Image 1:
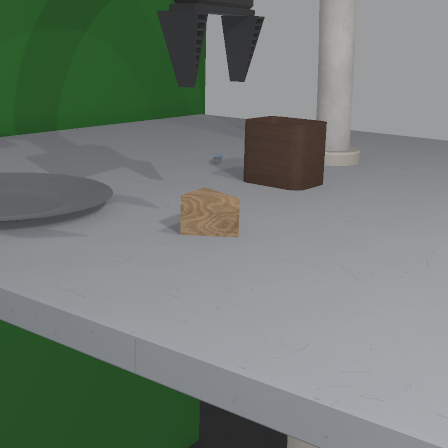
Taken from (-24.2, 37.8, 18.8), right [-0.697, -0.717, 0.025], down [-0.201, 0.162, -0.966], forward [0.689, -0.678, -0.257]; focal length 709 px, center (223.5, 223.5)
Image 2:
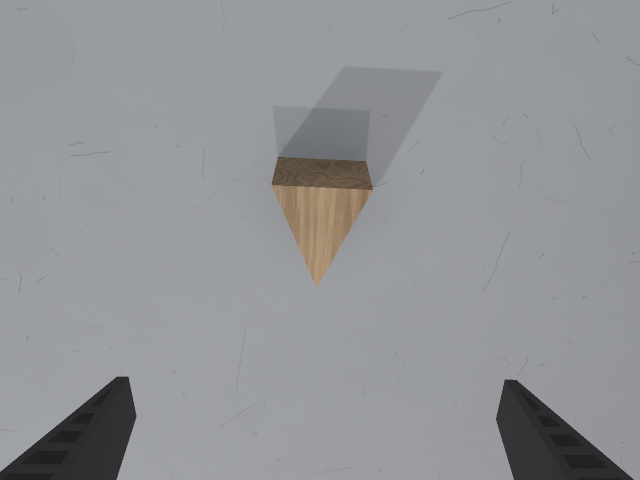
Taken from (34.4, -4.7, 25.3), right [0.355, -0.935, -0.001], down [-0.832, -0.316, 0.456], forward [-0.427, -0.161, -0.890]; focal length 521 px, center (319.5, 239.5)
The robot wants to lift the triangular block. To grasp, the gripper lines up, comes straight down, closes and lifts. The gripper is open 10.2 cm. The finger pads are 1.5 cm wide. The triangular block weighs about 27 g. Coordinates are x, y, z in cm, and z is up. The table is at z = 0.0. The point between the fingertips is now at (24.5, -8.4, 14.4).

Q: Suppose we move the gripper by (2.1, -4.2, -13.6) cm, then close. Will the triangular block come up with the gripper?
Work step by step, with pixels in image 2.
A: Open fingertips: (311, 194) and (513, 196)
Their height above the table: 0.8 cm
Way in: a finger hits the triangular block at (303, 205).
Answer: No
